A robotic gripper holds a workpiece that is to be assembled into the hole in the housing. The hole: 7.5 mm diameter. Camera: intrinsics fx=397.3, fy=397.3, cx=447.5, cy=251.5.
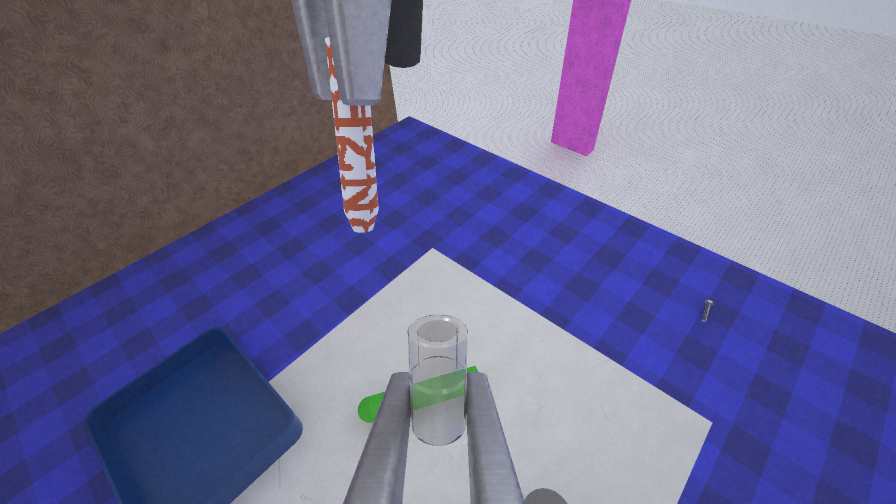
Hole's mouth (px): (437, 328)
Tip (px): (363, 229)
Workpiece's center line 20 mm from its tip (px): (354, 131)
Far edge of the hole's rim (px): (435, 318)
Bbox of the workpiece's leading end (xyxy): [353, 226, 372, 232]
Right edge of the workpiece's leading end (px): (372, 229)
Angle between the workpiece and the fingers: 5°
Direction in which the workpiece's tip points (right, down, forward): [0.01, 0.94, 0.35]
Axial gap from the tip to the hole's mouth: 13.8 mm
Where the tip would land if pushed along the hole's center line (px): (368, 287)
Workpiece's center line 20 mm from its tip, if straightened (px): (355, 131)
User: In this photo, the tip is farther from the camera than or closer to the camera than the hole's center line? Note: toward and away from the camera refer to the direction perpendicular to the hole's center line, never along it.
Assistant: Farther
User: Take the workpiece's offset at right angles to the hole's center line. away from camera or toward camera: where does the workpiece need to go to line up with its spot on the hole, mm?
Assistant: toward camera, 19.0 mm
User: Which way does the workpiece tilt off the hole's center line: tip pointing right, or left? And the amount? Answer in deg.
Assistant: Right, 1°
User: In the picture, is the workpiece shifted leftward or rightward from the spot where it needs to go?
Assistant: It's shifted leftward.
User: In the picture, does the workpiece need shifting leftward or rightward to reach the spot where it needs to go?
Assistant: It needs shifting rightward.
